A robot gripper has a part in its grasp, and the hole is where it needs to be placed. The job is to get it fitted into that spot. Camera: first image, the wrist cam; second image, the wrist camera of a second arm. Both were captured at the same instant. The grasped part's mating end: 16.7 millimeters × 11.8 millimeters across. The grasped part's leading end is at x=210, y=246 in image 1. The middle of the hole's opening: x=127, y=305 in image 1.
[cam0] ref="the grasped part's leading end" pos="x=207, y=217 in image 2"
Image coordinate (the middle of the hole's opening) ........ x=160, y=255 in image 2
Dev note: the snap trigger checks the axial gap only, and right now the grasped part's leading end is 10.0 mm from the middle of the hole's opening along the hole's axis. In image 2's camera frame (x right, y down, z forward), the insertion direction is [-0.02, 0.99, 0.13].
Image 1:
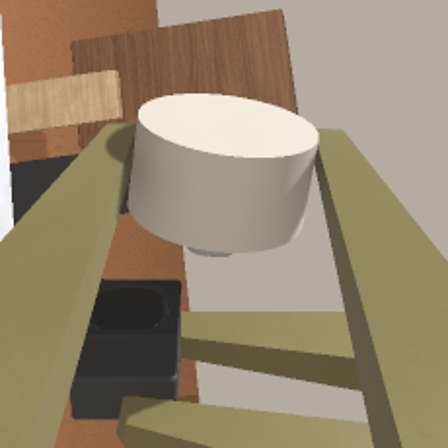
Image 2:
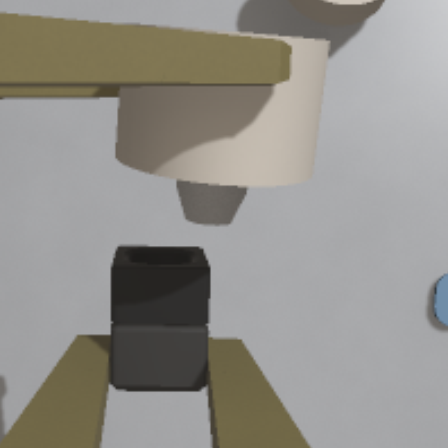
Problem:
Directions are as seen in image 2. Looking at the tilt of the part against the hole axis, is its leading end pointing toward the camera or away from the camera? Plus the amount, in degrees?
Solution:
away, 6.1 degrees
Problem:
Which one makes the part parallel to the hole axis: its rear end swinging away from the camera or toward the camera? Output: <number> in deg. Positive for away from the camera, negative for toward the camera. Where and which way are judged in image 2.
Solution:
+6.1
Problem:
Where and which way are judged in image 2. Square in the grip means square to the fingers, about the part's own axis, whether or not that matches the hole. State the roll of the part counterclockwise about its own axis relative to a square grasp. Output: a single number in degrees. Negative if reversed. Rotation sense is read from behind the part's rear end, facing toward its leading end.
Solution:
+0.2
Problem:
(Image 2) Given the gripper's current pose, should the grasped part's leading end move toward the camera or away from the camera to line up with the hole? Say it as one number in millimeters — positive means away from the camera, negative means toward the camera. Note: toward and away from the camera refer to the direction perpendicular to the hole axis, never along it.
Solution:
+17.7
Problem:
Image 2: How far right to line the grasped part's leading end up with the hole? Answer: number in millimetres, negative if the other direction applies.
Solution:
-8.5
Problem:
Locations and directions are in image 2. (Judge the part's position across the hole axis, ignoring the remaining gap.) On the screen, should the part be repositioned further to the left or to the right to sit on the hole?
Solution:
It should be repositioned further to the left.
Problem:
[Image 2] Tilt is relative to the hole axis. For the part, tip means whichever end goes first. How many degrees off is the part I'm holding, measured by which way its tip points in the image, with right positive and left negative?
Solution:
-3.5°
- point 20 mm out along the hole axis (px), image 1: x=125, y=228
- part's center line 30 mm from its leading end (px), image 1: x=228, y=126
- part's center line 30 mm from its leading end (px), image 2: x=225, y=37
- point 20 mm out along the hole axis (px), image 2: x=162, y=153
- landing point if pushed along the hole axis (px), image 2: x=206, y=274
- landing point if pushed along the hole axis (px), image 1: x=209, y=282
